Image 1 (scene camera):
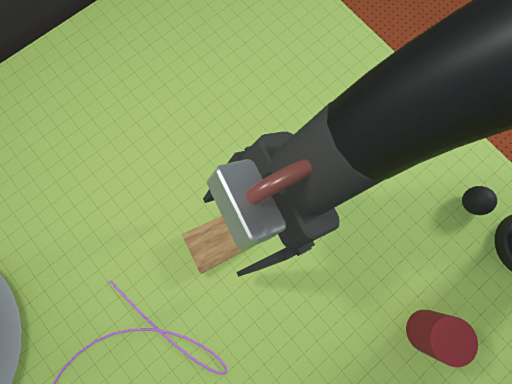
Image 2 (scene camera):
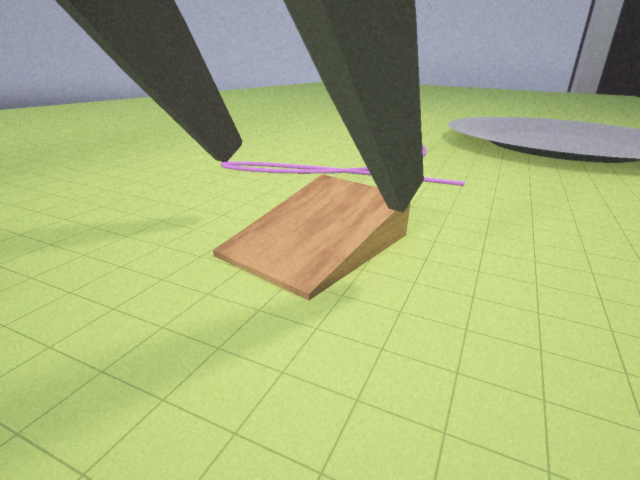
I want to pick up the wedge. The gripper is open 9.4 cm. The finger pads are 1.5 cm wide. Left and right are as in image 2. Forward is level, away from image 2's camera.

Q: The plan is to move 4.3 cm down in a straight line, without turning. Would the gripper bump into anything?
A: Yes
